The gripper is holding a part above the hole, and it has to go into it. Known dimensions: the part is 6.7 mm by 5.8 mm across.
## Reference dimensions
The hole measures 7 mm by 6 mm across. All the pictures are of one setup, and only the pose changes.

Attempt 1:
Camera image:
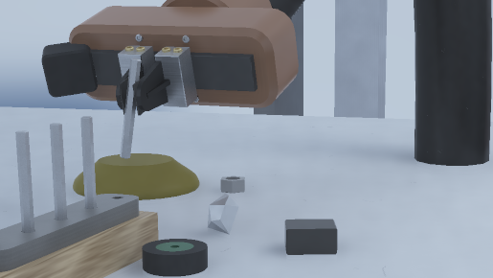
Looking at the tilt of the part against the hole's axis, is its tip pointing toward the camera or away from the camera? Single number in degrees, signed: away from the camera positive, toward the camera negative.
5

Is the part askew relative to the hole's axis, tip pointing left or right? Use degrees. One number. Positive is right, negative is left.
-8
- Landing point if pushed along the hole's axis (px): (126, 194)

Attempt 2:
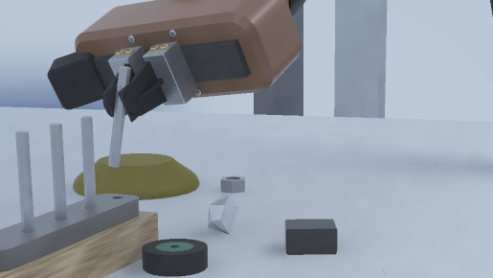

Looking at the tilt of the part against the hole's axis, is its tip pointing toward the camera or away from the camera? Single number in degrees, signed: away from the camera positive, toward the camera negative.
6

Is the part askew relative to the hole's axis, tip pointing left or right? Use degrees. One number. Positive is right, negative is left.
-9
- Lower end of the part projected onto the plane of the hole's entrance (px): (114, 198)
